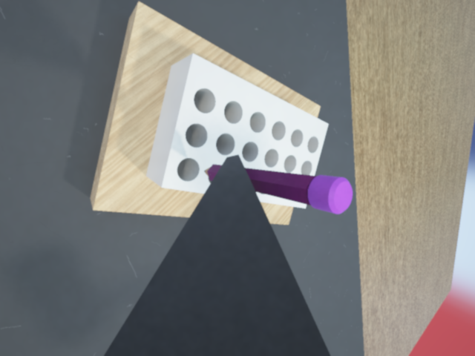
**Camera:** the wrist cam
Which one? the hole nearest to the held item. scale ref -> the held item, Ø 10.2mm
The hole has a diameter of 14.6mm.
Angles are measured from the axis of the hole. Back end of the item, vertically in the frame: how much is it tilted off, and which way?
4°, up
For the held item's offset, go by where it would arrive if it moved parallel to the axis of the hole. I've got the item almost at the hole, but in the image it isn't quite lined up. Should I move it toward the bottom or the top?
bottom
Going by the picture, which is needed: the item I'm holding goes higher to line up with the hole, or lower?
lower
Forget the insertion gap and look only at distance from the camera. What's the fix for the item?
Move it toward the camera.
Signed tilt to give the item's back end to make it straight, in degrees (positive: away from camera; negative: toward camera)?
+3°
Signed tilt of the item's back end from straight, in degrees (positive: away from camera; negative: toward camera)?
-3°
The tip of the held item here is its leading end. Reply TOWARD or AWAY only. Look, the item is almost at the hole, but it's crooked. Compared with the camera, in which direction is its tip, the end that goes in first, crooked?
AWAY
